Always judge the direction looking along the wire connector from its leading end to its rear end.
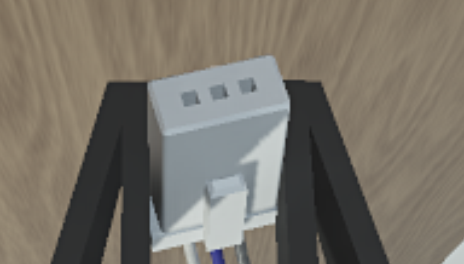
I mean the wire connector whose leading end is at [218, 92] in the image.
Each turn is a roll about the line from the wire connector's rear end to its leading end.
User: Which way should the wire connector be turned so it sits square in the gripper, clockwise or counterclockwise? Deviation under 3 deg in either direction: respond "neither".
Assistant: Clockwise
